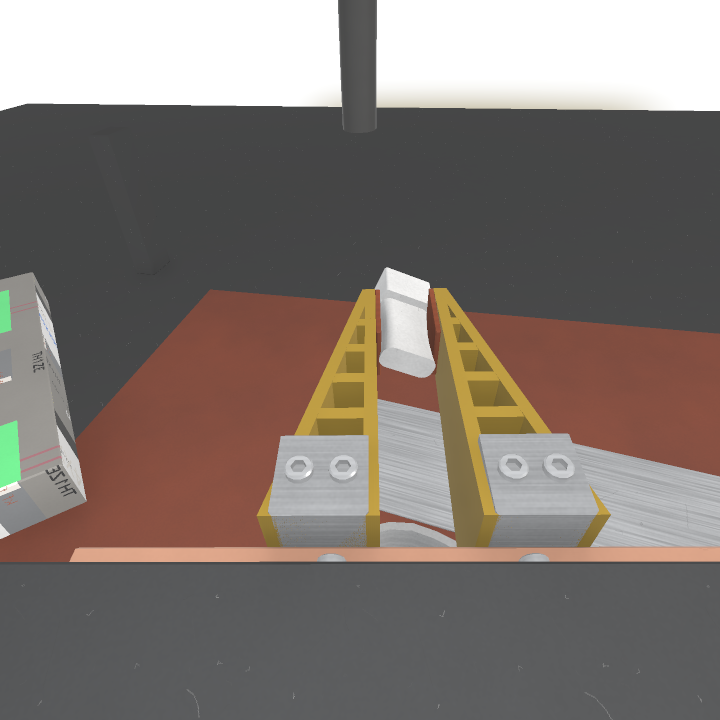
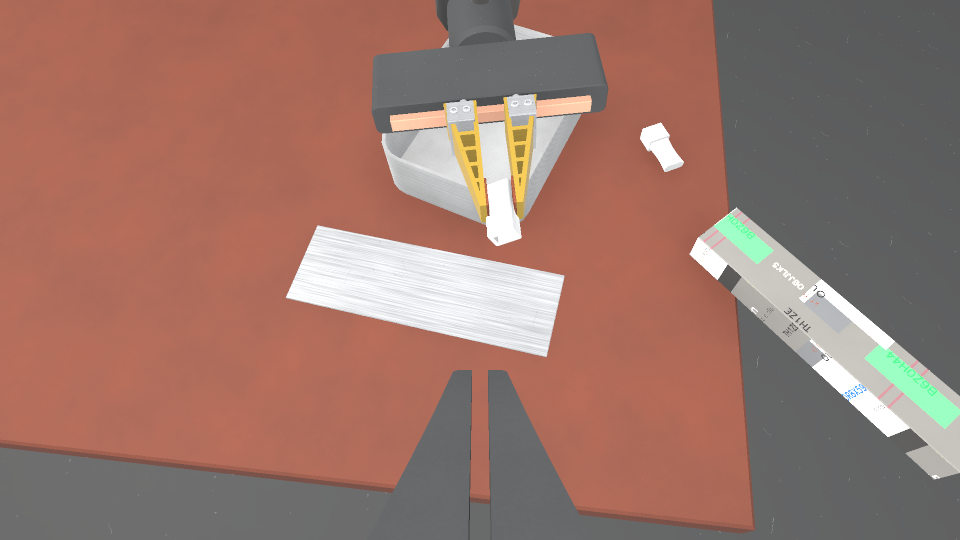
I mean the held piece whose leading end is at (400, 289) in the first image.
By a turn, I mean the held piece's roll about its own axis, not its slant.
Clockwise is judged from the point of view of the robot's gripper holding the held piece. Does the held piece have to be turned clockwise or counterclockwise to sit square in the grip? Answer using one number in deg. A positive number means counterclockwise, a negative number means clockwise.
24
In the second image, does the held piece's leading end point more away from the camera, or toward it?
toward
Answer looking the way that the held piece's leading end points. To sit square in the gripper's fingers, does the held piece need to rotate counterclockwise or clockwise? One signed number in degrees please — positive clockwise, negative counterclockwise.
-24
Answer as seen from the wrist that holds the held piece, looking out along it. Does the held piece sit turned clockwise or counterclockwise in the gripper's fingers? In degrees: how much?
clockwise, 24°
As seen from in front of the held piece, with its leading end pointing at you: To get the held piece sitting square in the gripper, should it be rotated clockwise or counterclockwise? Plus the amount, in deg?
clockwise, 24°
